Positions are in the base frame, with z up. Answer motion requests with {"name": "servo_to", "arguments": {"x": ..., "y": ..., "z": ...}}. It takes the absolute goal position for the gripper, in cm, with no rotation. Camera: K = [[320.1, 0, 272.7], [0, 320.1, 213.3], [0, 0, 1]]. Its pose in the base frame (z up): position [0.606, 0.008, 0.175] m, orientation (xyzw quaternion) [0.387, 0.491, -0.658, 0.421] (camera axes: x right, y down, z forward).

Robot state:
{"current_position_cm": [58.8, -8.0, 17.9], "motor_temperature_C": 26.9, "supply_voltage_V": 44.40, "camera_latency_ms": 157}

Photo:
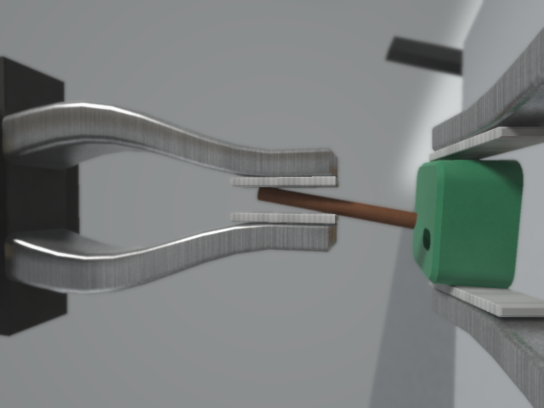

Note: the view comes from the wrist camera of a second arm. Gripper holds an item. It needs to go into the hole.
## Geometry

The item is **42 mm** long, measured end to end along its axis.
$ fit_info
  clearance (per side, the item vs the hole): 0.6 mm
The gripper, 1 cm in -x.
{"name": "servo_to", "arguments": {"x": 57.8, "y": -8.0, "z": 17.9}}

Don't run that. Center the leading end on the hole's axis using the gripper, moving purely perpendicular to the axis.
{"name": "servo_to", "arguments": {"x": 59.2, "y": -8.3, "z": 17.8}}
